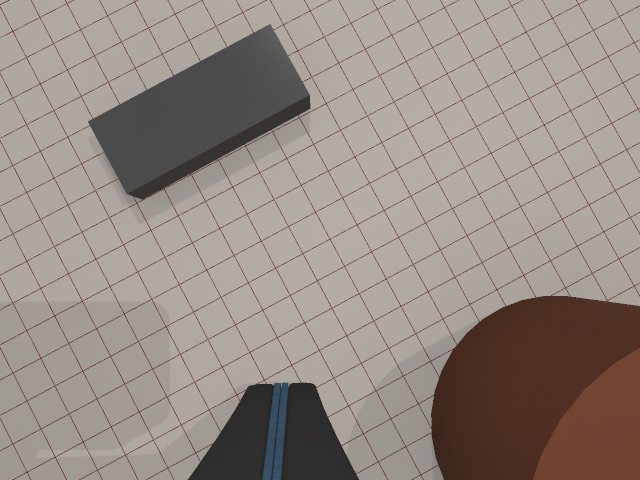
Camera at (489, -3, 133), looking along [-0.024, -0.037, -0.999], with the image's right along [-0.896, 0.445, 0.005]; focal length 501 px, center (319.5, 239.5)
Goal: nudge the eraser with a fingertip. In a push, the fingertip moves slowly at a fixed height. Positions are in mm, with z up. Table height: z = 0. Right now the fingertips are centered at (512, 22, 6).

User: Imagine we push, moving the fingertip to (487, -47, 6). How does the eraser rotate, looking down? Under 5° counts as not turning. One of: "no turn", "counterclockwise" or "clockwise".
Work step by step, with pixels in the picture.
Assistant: The push goes from (281, 389) to (248, 103).
In the picture, it goes mostly up.
The center of mass is at (204, 114).
The push's line passes right of the center of mass.
Pushing up, right of the center of mass, turns it counterclockwise.
Answer: counterclockwise
